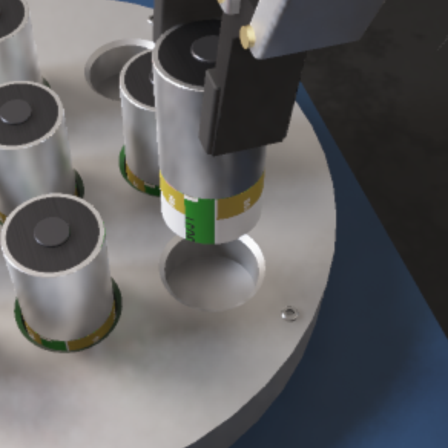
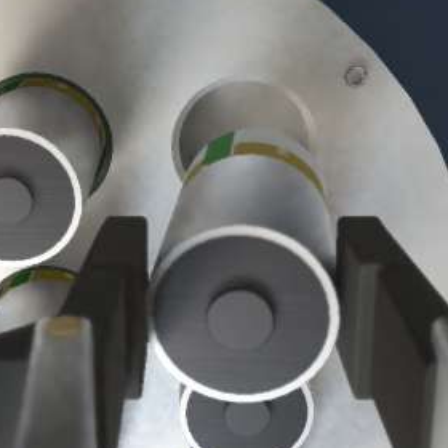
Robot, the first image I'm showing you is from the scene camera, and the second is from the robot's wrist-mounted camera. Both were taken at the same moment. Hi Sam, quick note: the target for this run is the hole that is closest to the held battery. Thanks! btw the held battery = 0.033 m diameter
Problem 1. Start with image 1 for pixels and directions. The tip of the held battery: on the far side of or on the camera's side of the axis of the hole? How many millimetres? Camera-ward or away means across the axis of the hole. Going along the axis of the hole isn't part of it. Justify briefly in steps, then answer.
Image 1: tip at [211, 207], hole at [211, 266]
Image 2: tip at [254, 197], hole at [244, 147]
Let g be the gap along the axis, d the offset away from image 1's camera, and s the offset to the right in image 1
s ≈ -1.2 mm
In image 1 it looks 19.5 mm out along the axis: 0.56 g + 0.83 d = 19.5
In image 2 it looks 11.8 mm out along the axis: 0.29 g - 0.53 d - 0.8 s = 11.8
Solving: g = 36.0 mm, d = -0.8 mm
Final answer: Camera's side, 0.8 mm
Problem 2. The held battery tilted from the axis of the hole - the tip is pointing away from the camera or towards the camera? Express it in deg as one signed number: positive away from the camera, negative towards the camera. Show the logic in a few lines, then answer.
Tip at [211, 207]
50 mm back along its center line: [212, 84]
If it were straight, that would be at [217, 95]
The difference has a component of 11.8 px away from the camera
At about 2.55 px/mm, that's 11.8 / 2.55 = 4.6 mm
Its tail end leans asin(4.6 / 50) = 5° that way, so its tip points towards the camera
Final answer: -5
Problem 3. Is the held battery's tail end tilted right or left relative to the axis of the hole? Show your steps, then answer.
Tip at [211, 207]
50 mm back along its center line: [212, 84]
If it were straight, that would be at [217, 95]
The difference has a component of 6.3 px left
At about 3.57 px/mm, that's 6.3 / 3.57 = 1.8 mm
Its tail end leans asin(1.8 / 50) = 2° that way, so its tip points right
Final answer: Left
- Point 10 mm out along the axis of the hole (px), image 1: [212, 250]
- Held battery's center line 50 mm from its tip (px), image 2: [243, 290]
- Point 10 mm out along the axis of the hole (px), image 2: [246, 158]
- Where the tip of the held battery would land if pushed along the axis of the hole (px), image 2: [245, 152]
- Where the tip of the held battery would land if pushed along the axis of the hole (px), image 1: [208, 268]
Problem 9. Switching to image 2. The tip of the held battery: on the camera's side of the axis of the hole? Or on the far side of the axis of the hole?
Far side
